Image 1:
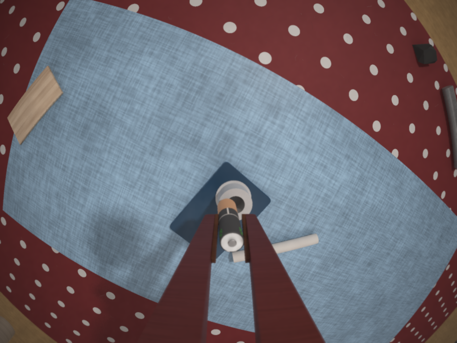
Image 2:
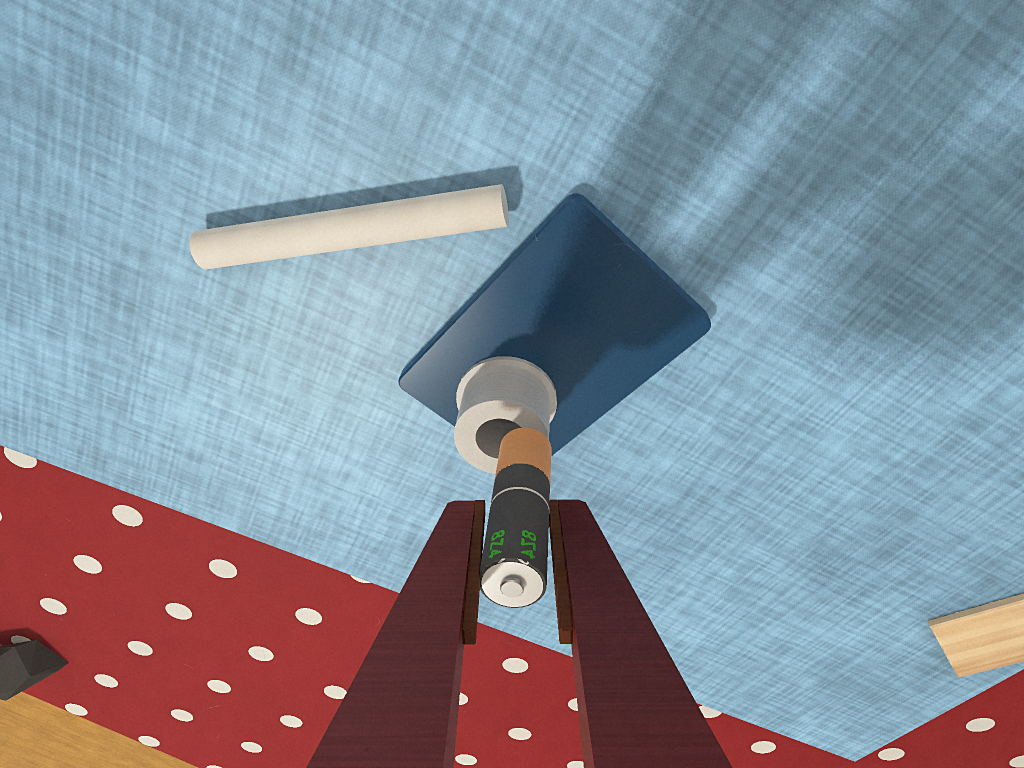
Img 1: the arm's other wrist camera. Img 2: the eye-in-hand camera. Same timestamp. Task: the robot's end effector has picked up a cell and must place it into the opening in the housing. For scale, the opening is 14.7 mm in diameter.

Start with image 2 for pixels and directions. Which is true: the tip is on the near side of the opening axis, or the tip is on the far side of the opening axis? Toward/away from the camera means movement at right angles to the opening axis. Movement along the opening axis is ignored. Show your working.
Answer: Image 2: tip at [525, 448], opening at [501, 439]
Image 1: tip at [226, 206], opening at [235, 205]
Let g be the gap along the axis, d the offset away from image 2's camera, and s the offset to the right in image 2
s ≈ 7.2 mm
In image 2 it looks 1.6 mm out along the axis: 0.63 g + 0.77 d - 0.02 s = 1.6
In image 1 it looks -0.6 mm out along the axis: 0.34 g - 0.88 d - 0.34 s = -0.6
Solving: g = 3.6 mm, d = -0.7 mm
=> near side
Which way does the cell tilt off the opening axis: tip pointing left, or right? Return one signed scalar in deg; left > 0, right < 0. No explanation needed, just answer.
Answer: -1
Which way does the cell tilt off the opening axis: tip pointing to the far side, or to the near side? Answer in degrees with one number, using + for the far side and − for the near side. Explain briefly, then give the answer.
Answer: If it were straight, the cell would be seen about 40° from end-on
It's seen about 35° from end-on
Its tail end leans 40 - 35 = 5° to the near side, so its tip points to the far side
=> +5
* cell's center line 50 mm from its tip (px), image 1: [232, 242]
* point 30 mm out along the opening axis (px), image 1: [239, 219]
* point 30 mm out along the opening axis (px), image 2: [490, 517]
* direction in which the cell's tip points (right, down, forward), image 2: [0.08, -0.48, 0.88]
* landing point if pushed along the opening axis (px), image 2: [526, 440]
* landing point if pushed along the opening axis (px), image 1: [226, 205]
